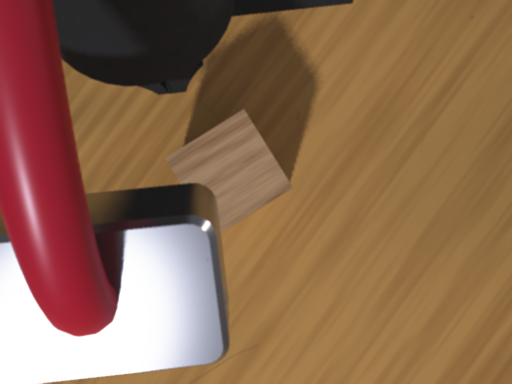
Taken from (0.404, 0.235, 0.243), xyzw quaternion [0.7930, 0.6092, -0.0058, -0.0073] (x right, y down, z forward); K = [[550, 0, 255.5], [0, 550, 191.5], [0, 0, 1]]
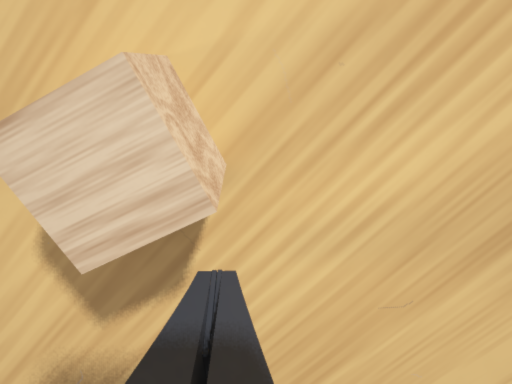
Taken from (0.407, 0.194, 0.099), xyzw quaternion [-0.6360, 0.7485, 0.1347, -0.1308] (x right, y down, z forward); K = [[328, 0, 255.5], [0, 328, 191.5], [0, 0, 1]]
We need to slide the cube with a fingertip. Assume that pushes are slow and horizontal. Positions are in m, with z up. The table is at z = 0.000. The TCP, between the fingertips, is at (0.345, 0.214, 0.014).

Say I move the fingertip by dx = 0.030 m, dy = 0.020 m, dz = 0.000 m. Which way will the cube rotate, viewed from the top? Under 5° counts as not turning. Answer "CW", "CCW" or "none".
CW
